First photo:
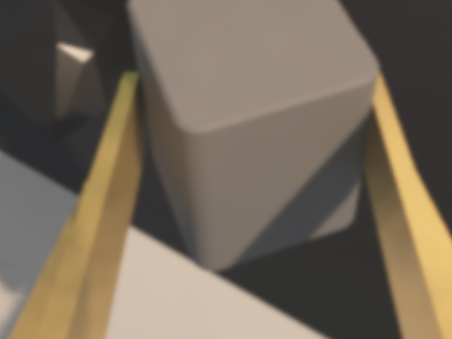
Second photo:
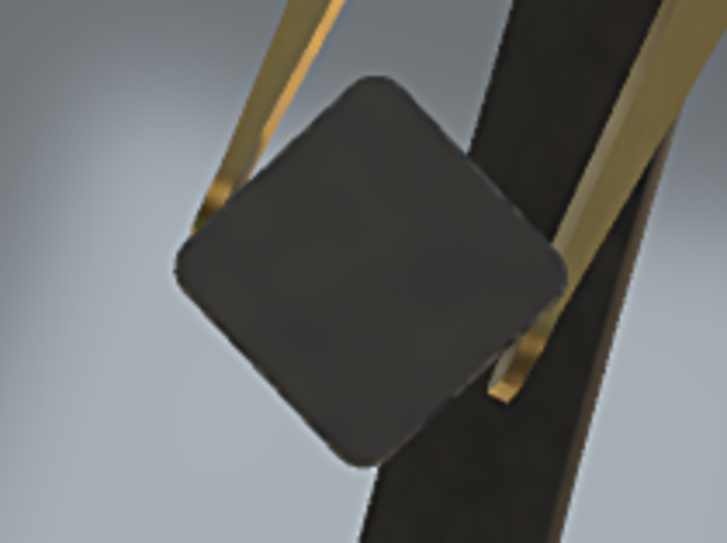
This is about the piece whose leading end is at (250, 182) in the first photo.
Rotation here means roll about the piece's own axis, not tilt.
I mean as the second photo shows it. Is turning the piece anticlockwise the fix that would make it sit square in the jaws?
Yes
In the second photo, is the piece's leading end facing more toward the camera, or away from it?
Toward
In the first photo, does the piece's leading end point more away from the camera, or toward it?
Away
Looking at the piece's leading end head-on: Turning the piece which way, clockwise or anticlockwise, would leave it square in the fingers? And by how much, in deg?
Anticlockwise, 20 deg
